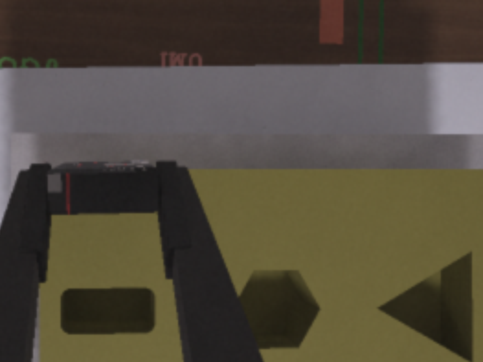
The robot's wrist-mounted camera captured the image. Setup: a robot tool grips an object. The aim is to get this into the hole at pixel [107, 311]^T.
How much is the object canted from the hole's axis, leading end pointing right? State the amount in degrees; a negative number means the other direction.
1.4

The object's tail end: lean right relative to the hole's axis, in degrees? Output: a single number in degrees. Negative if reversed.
-1.4

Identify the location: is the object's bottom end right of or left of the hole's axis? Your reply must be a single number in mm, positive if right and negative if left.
-0.8

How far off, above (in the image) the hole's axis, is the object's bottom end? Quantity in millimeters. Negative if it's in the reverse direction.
43.5

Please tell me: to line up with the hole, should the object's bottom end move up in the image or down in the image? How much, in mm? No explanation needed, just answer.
Down, 43.5 mm

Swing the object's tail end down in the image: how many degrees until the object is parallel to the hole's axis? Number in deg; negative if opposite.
-4.6

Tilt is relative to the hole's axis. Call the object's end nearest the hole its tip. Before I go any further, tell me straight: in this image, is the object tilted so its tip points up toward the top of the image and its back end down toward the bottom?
Yes

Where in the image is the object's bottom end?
(105, 180)

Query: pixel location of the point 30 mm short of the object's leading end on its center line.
(103, 188)

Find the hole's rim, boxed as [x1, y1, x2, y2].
[60, 287, 155, 334]

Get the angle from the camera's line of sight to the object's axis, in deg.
4.4 degrees

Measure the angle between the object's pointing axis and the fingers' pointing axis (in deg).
34.2 degrees

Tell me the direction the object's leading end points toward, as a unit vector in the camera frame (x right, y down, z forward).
[-0.02, -0.06, 1.00]

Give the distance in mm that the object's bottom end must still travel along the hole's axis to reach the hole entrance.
Unclear from nearly end-on: about 11 to 32 mm. A look from the side would settle it.

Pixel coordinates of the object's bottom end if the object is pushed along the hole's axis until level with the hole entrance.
(105, 180)

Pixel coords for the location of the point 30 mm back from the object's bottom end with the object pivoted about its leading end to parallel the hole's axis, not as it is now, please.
(106, 179)

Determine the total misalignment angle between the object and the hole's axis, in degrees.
4.8 degrees
